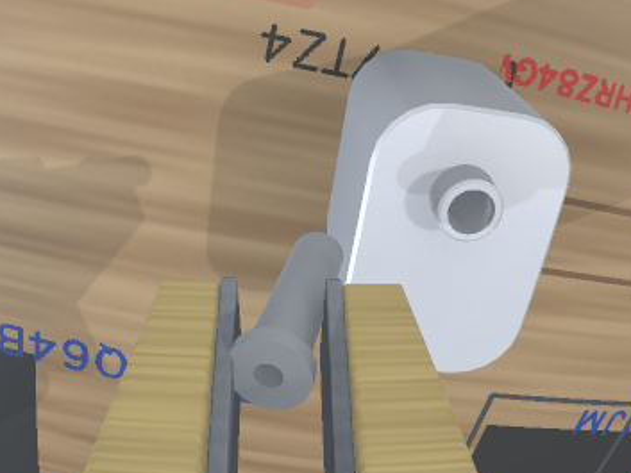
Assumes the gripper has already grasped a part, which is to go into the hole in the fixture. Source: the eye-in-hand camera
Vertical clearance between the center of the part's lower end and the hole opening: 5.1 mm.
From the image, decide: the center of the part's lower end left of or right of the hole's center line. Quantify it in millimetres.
Left, 20.0 mm

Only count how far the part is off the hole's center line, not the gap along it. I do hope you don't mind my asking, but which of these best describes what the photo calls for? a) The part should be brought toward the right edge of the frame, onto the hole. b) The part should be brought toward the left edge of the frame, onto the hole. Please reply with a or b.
a
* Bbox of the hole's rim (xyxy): [447, 189, 494, 234]
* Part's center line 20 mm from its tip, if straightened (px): [327, 356]

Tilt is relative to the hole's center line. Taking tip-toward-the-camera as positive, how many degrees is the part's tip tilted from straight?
-5.2 degrees

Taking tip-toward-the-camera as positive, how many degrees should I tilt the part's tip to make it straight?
5.2 degrees
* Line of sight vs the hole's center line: 30.5°
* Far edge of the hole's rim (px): [476, 232]
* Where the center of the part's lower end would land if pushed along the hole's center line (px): [316, 234]
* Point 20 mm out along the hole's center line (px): [517, 295]
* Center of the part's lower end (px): [318, 254]
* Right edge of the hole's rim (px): [494, 204]
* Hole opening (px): [471, 212]
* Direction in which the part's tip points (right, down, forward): [0.21, -0.35, 0.91]
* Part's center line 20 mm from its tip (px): [278, 352]

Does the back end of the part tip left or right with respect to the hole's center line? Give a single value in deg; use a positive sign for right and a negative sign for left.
-12.8
